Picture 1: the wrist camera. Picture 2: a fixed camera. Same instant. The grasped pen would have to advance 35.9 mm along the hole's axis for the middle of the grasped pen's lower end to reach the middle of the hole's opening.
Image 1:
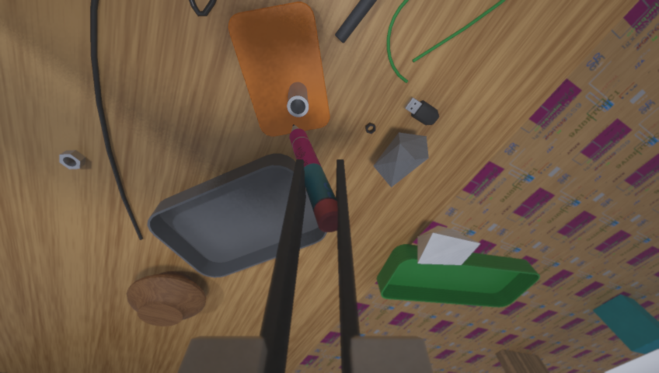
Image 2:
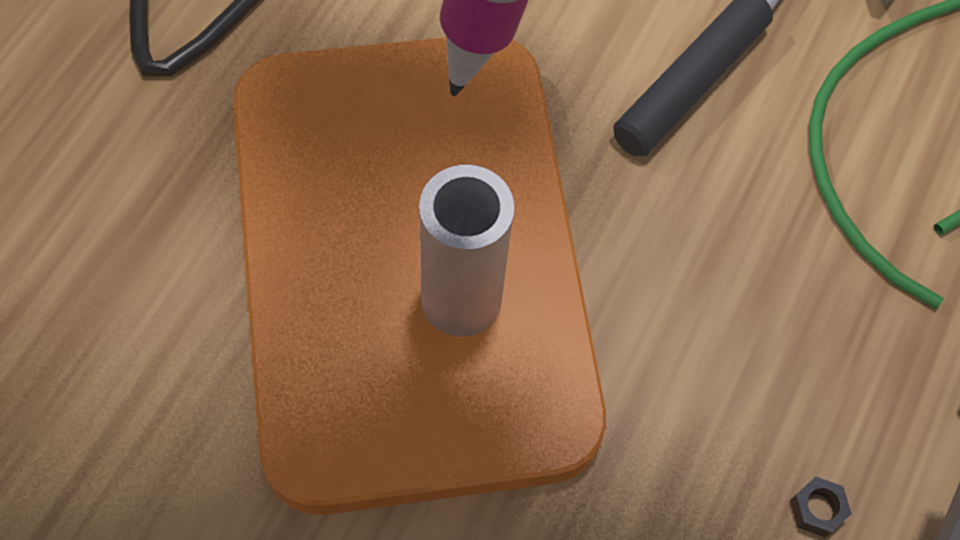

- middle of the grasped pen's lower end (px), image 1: [293, 125]
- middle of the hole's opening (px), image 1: [297, 106]
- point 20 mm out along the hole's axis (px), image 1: [297, 116]
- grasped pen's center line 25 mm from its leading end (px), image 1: [300, 141]
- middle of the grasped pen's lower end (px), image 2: [453, 93]
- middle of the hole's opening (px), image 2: [466, 206]
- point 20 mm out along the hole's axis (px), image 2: [470, 148]
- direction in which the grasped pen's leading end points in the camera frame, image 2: [-0.20, 0.40, 0.89]
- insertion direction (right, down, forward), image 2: [-0.04, 0.42, 0.91]
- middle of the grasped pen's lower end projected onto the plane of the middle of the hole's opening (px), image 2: [450, 206]
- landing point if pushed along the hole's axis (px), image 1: [294, 106]

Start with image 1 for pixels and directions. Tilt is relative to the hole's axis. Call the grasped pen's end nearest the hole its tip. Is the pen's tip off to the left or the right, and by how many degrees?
The left, 9°

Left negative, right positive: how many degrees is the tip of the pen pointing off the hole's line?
-9°

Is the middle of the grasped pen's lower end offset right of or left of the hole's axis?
left

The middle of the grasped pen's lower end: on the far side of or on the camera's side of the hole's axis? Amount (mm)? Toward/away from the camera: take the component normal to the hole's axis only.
0.3 mm to the far side

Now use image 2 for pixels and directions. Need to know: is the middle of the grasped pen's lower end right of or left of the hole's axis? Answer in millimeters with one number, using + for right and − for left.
-2.8

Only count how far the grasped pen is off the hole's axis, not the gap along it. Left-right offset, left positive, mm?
2.8 mm
